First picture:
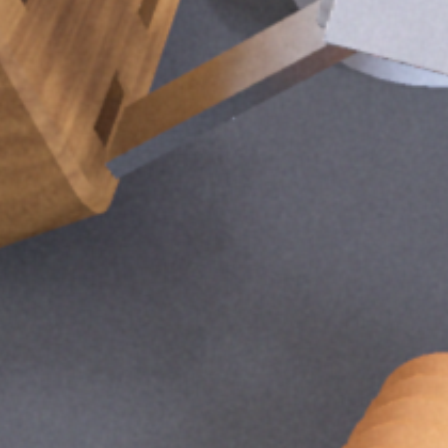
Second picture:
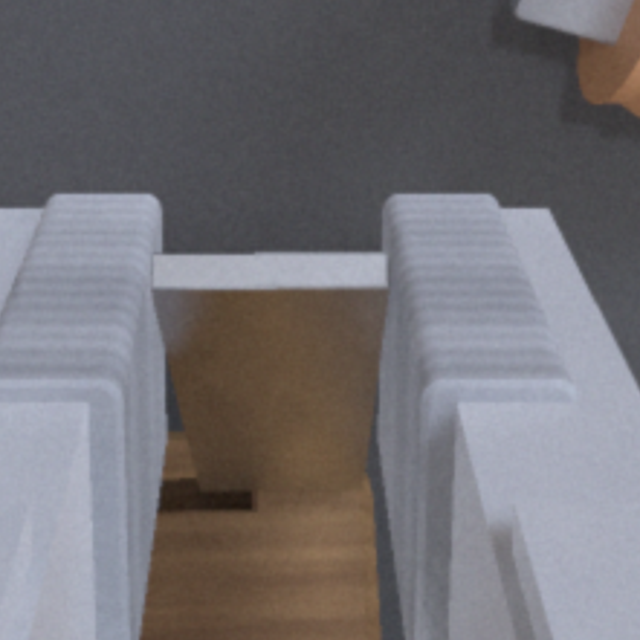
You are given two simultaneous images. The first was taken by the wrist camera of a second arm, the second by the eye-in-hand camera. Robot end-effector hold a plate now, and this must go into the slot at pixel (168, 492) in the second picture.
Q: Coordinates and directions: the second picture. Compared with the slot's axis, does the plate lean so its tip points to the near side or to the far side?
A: Far side
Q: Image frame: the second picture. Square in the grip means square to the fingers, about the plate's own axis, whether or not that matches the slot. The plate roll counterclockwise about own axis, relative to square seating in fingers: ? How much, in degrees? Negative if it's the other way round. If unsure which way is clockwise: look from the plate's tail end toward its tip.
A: 0
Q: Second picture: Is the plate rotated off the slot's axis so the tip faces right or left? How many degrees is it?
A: Right, 2 deg
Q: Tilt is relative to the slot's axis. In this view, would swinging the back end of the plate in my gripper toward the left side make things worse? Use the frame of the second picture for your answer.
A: Yes
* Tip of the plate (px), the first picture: (119, 142)
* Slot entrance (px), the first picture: (112, 110)
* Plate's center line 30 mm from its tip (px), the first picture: (278, 56)
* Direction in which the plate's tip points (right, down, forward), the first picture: [-0.76, 0.44, 0.48]
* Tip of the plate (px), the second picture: (281, 478)
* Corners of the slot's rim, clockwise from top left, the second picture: (85, 478), (252, 475), (252, 507), (84, 510)
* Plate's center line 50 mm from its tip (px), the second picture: (273, 346)
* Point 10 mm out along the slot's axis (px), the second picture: (164, 461)
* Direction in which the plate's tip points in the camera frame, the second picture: [0.02, 0.44, 0.90]
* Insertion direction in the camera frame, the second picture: [0.00, 0.55, 0.83]
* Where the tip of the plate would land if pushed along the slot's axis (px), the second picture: (281, 490)
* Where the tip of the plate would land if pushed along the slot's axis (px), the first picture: (97, 150)
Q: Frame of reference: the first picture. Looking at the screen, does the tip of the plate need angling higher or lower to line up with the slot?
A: Higher
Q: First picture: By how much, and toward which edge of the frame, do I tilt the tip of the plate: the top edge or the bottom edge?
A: 8° toward the top edge
